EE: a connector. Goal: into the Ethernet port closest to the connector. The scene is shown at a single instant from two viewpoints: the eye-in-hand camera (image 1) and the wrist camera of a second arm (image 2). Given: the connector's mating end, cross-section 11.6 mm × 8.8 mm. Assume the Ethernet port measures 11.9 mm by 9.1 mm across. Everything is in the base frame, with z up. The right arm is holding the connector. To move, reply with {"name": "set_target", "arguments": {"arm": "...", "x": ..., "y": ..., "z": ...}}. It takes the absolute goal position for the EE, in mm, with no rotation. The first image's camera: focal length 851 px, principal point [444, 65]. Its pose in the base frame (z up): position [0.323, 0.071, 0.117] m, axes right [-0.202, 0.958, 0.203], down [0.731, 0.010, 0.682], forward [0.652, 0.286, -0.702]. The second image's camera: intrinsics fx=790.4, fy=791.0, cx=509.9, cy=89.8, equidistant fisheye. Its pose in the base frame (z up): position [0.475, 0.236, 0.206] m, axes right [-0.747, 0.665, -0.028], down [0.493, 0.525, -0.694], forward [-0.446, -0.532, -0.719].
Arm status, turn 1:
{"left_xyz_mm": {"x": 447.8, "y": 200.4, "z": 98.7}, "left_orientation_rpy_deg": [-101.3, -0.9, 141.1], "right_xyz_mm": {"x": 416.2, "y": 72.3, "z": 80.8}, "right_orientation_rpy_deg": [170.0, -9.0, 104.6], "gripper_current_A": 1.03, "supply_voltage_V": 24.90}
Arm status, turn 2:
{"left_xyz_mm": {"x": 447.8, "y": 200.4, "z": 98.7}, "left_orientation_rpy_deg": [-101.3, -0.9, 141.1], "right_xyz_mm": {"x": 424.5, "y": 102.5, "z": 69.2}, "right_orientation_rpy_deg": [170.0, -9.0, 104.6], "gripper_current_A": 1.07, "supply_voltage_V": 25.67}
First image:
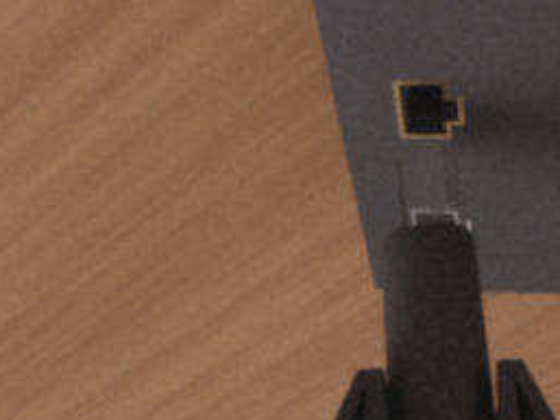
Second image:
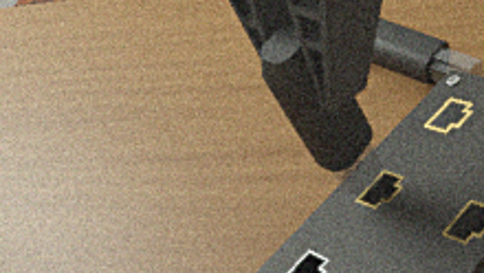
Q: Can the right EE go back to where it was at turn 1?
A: {"name": "set_target", "arguments": {"arm": "right", "x": 416.2, "y": 72.3, "z": 80.8}}
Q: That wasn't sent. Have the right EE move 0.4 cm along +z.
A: {"name": "set_target", "arguments": {"arm": "right", "x": 424.5, "y": 102.5, "z": 73.2}}
